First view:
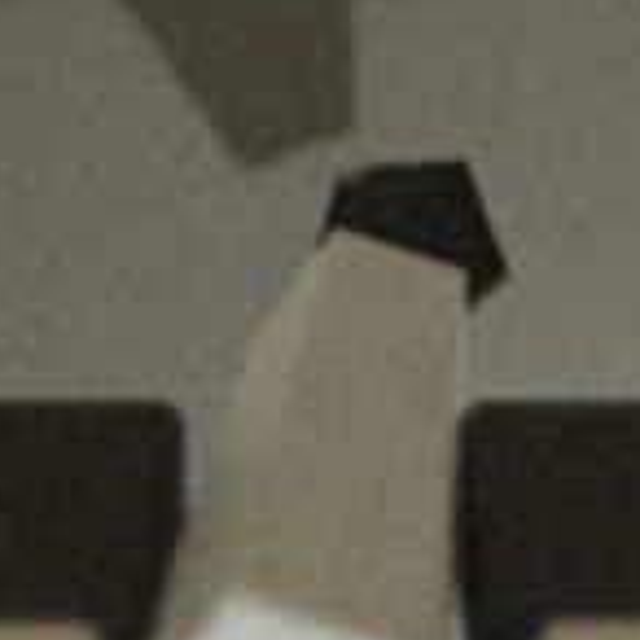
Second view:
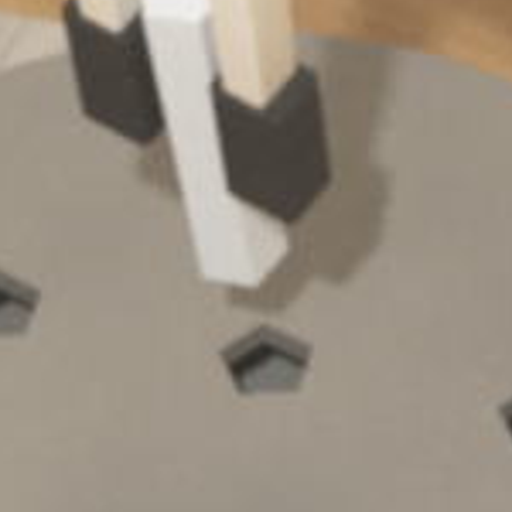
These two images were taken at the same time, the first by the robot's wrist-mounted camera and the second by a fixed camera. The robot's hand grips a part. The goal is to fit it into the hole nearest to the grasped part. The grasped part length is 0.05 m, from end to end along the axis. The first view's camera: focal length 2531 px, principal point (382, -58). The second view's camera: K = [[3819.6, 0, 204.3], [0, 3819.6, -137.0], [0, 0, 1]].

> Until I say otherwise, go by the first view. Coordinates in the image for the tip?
(371, 335)

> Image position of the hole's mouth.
(407, 250)

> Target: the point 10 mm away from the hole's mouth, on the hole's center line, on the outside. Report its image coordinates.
(415, 276)

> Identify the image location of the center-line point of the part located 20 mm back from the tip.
(346, 461)

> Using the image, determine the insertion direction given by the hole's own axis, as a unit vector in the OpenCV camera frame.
[-0.04, -0.03, 1.00]

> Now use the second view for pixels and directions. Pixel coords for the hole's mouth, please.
(266, 361)

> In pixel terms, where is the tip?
(241, 253)

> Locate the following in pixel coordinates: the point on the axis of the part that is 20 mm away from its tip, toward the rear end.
(219, 152)

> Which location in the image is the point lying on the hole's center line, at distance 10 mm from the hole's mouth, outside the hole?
(266, 311)

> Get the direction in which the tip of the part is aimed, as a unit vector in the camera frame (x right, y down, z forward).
[0.14, 0.70, 0.70]

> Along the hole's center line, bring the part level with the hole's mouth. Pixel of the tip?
(243, 357)

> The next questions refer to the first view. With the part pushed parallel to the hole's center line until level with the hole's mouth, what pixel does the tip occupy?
(360, 272)

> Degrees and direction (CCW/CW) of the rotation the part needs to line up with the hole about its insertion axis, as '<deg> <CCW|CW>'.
21 CCW

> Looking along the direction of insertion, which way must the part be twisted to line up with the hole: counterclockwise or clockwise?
counterclockwise

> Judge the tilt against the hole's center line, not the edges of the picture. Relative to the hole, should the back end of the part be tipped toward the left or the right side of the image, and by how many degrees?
Toward the right side, 5 degrees

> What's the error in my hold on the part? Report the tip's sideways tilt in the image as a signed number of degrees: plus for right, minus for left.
5°

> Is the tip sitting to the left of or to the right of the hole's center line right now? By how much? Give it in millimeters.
left, 3 mm

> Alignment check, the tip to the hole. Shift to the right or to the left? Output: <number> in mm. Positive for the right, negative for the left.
3

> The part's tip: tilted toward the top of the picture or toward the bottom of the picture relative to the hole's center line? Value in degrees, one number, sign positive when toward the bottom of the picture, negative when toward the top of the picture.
-6

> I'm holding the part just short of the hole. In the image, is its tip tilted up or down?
Up
